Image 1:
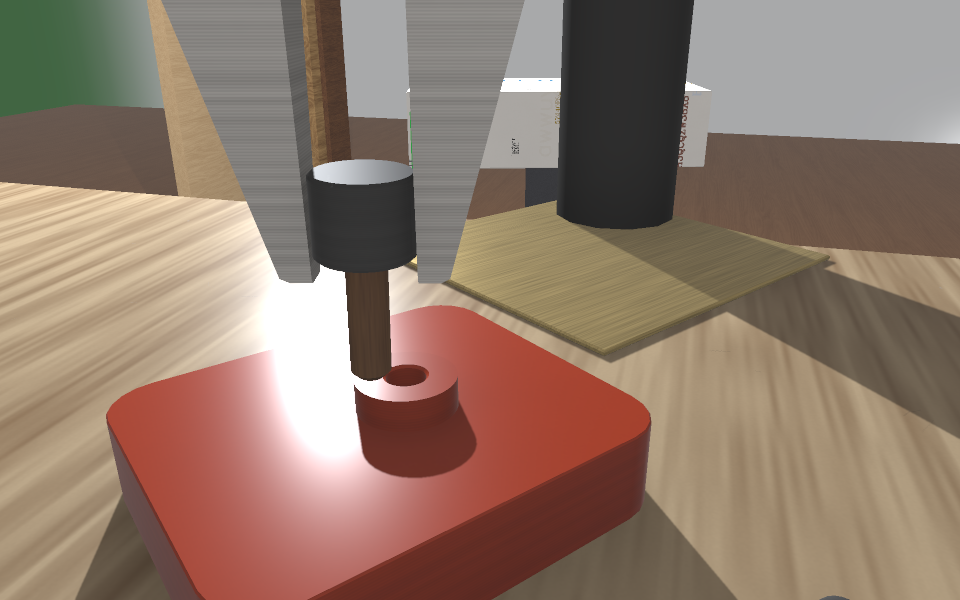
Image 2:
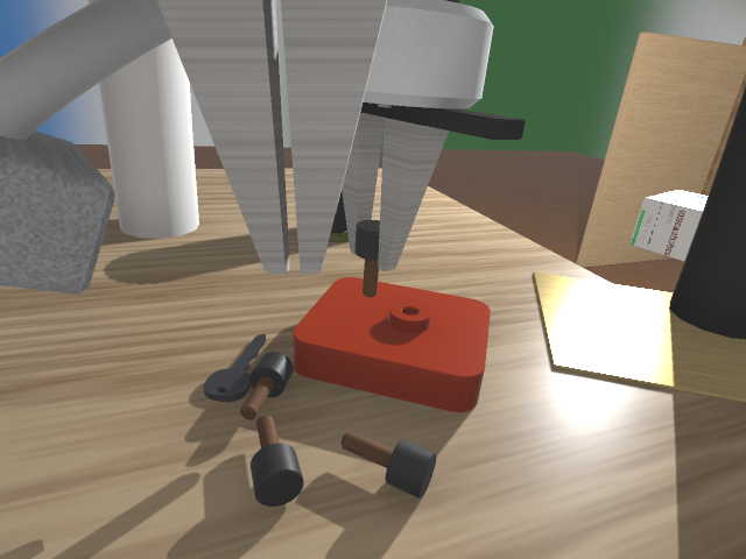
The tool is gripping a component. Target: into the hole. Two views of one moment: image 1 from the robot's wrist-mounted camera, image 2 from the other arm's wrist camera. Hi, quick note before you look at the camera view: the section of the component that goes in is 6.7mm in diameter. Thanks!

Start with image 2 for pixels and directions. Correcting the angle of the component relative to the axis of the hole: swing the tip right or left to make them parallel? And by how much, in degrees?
0 deg
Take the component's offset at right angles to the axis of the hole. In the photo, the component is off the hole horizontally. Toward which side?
The left side
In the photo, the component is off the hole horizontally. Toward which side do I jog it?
The right side
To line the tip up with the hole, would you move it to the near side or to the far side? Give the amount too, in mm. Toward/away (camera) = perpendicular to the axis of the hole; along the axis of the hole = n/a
15.1 mm to the far side
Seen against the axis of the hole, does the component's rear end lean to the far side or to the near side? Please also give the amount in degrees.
2 deg to the near side
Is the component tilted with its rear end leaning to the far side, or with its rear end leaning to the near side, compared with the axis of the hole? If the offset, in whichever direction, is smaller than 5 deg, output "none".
none
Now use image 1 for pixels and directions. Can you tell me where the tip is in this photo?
x=371, y=374
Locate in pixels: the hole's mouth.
x=406, y=375
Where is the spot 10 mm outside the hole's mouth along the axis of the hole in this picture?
x=403, y=330
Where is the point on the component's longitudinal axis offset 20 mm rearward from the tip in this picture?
x=366, y=261
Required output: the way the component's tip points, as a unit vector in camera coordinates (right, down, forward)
[-0.02, 0.92, 0.39]
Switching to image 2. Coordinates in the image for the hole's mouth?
x=410, y=310
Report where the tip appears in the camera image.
x=369, y=295
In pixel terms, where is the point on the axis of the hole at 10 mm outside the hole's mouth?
x=412, y=292
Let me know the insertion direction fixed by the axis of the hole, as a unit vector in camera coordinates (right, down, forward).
[-0.08, 0.91, 0.41]
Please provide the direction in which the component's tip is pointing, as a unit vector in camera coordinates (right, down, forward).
[-0.07, 0.89, 0.44]
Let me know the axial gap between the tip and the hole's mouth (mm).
13.8
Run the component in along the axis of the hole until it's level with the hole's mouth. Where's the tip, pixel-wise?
x=367, y=320
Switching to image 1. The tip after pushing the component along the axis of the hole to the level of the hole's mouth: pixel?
x=376, y=445
